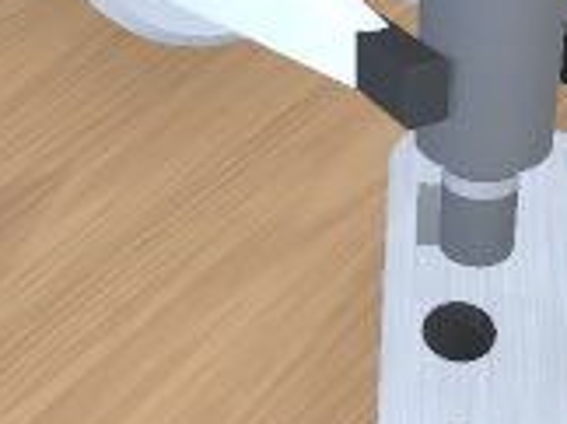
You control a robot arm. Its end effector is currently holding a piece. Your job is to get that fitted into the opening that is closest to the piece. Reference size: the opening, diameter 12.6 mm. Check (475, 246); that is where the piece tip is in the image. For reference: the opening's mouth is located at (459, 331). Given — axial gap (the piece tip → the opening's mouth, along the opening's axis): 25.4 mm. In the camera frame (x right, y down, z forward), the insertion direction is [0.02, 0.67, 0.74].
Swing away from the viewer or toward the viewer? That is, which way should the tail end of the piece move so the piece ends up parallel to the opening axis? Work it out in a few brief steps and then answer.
If it were straight, the piece would be seen about 40° from end-on
It's seen about 56° from end-on
Its tail end leans 56 - 40 = 16° away from the viewer, so its bottom points toward the viewer
So: toward
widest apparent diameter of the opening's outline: 71 px
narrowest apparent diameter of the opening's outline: 58 px
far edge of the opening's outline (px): (462, 303)
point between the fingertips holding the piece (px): (512, 75)
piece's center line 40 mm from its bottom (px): (491, 14)
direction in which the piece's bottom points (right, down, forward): [0.01, 0.85, 0.53]
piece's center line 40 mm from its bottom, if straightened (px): (496, 59)
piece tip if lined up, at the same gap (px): (468, 239)
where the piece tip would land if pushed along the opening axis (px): (465, 337)
